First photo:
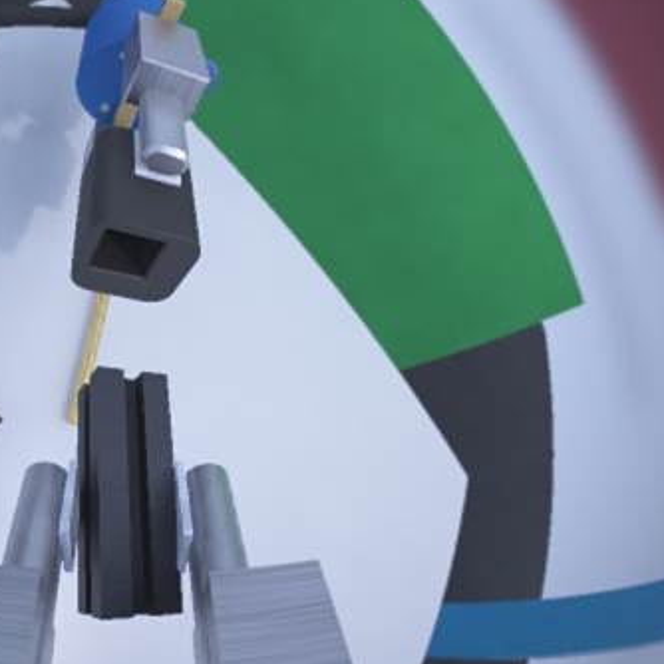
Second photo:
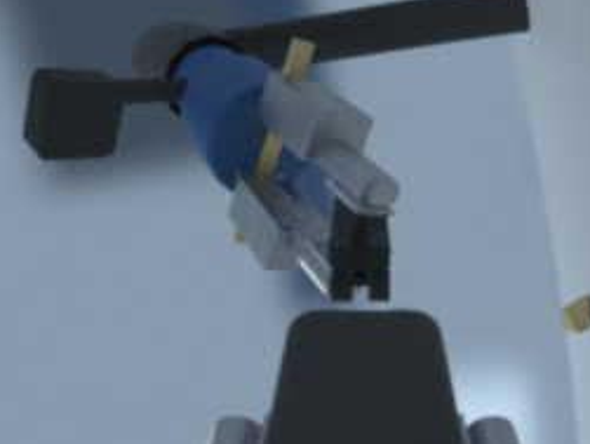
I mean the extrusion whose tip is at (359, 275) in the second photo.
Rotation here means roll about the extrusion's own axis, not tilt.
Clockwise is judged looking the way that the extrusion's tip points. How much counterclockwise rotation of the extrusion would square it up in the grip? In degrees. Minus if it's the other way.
+20
